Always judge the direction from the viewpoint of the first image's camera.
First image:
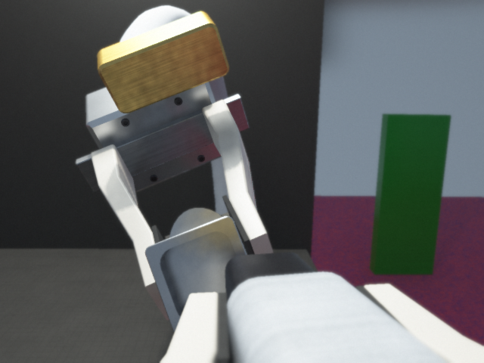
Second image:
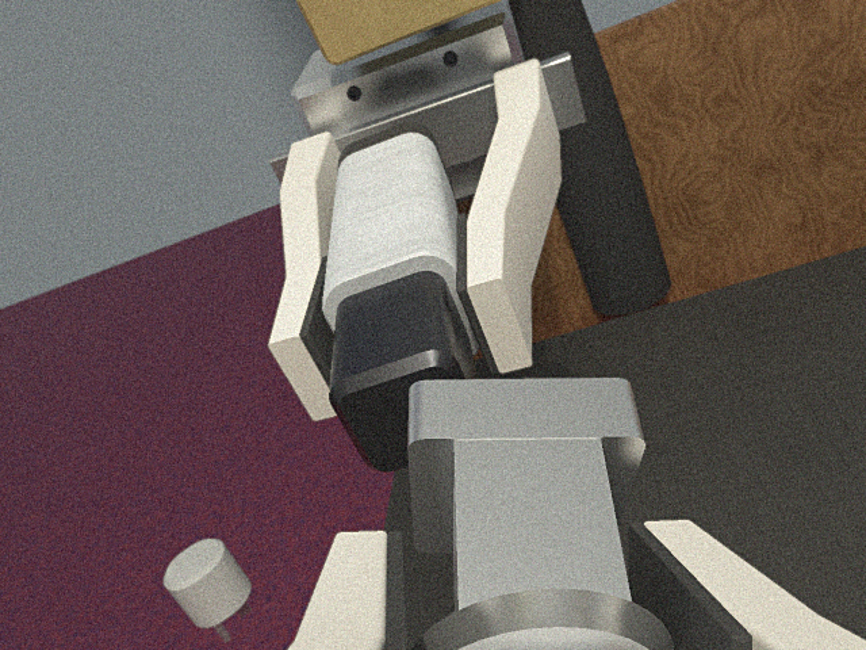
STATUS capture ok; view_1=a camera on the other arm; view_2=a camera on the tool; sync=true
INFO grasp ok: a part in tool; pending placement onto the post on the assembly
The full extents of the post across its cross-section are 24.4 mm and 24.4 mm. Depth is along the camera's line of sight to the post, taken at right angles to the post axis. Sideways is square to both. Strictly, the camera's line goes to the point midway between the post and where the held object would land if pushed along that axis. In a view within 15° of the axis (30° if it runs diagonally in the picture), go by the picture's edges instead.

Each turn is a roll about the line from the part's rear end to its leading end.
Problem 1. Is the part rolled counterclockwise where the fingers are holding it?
no
